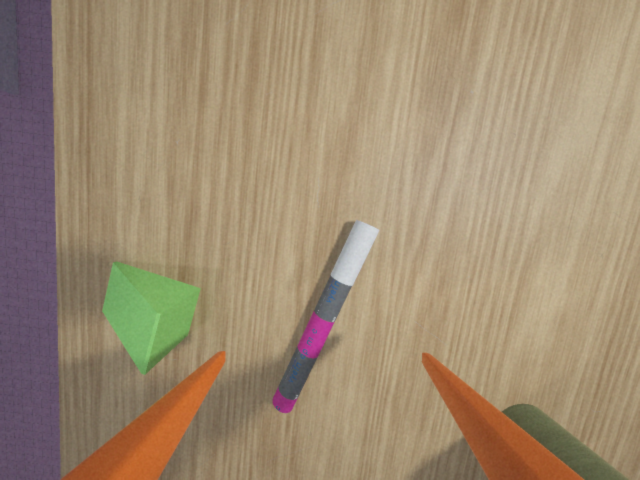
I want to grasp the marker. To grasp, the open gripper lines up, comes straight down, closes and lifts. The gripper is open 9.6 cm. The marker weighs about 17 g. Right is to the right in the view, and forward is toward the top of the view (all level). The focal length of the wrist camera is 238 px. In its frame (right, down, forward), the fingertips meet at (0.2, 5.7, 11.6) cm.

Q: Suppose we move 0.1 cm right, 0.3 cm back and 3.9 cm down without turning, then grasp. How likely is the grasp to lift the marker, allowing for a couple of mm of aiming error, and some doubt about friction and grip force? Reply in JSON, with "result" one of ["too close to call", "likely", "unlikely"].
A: {"result": "unlikely"}
